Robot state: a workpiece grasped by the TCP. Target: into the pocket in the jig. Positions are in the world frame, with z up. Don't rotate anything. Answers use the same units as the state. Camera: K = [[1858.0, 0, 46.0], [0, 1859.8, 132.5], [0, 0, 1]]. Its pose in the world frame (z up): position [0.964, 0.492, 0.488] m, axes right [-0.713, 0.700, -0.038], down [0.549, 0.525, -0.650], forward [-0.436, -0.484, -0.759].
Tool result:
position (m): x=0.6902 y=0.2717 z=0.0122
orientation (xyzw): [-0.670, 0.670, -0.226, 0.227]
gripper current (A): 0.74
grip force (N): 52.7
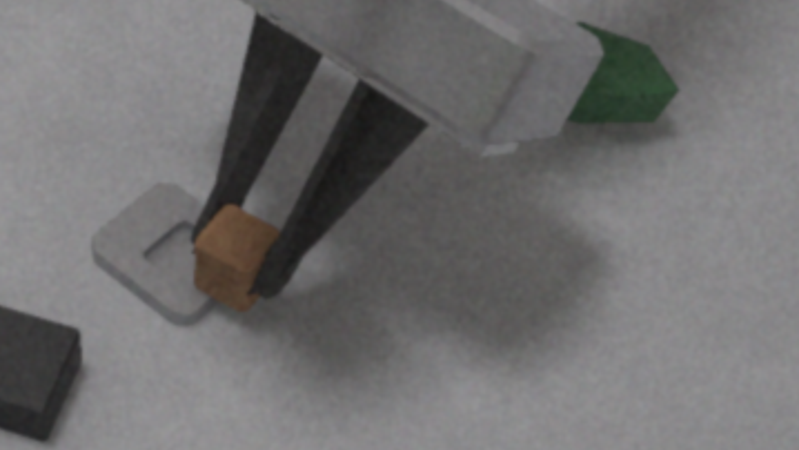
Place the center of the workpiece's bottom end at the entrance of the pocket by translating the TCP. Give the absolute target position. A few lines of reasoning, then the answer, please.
Now at x=0.6902 y=0.2717 z=0.0122
Move by x=0.0034 y=-0.0180 z=-0.0001
x: 0.6902 + 0.0034 = 0.6936
y: 0.2717 - 0.0180 = 0.2537
z: 0.0122 - 0.0001 = 0.0121
Final answer: x=0.6936 y=0.2537 z=0.0121
